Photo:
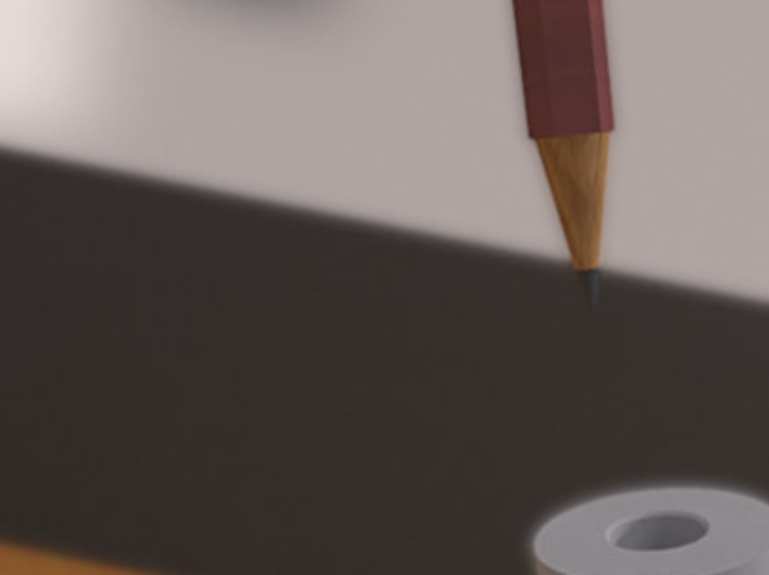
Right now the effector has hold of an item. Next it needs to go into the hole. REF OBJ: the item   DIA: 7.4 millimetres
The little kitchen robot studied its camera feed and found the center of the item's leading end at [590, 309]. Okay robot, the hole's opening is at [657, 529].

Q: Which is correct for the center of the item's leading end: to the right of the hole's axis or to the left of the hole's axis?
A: Left
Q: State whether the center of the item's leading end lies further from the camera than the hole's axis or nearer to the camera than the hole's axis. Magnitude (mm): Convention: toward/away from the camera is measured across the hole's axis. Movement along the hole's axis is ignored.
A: Further, 3.9 mm
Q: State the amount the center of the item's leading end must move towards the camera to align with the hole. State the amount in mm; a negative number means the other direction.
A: 3.9
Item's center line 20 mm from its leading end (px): [564, 61]
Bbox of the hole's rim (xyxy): [608, 511, 706, 549]
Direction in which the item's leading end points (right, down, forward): [0.11, 0.96, 0.27]
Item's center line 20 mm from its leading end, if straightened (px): [564, 61]
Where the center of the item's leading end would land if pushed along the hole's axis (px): [613, 517]
